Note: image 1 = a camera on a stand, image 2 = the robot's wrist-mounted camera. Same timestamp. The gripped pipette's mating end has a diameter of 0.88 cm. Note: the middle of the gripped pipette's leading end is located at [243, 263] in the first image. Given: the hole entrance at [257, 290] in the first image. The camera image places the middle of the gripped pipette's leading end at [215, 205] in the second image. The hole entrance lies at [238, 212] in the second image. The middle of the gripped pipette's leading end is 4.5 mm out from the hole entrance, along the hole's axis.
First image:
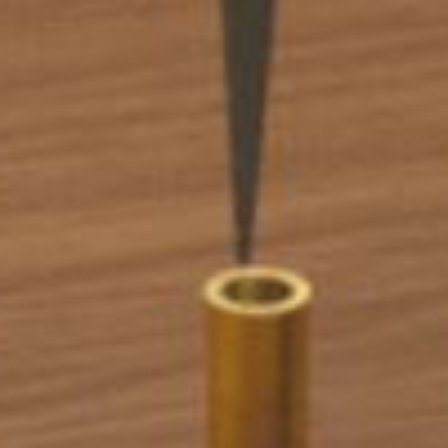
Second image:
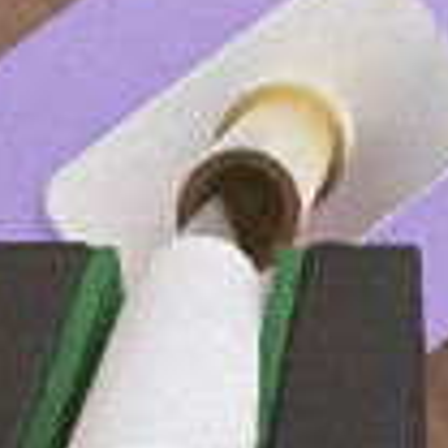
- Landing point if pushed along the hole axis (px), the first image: [243, 296]
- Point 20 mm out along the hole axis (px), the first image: [257, 142]
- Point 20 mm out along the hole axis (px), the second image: [214, 249]
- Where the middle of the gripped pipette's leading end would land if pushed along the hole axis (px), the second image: [221, 198]
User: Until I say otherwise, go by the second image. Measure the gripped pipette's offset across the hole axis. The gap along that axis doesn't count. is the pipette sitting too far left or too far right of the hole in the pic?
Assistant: too far left
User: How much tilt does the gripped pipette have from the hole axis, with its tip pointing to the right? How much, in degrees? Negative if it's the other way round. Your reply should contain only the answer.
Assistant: -5
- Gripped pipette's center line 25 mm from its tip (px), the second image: [205, 253]
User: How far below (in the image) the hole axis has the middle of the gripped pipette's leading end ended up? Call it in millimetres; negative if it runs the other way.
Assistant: -1.4
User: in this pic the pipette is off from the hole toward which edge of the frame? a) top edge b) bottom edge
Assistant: a
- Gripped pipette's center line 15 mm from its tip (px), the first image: [245, 148]
